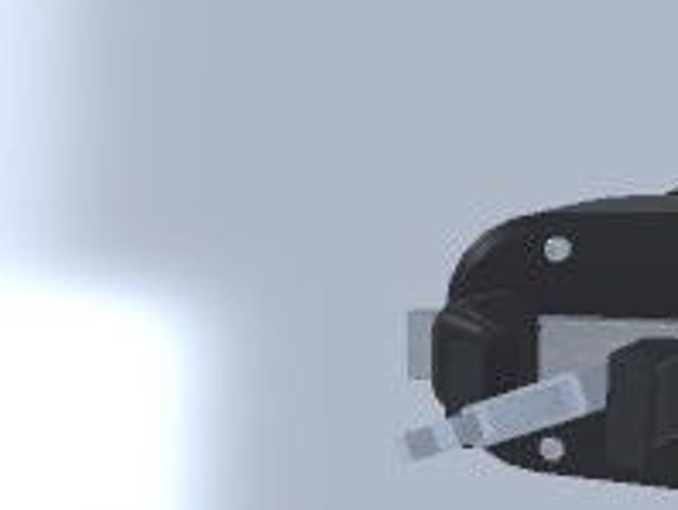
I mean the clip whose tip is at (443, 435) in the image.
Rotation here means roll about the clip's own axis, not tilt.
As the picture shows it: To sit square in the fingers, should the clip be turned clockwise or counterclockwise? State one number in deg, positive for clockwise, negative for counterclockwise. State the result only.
23
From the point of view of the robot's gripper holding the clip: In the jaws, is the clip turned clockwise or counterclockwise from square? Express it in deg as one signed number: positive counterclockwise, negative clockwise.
-23
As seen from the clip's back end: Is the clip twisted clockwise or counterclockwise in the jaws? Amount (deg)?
23° clockwise
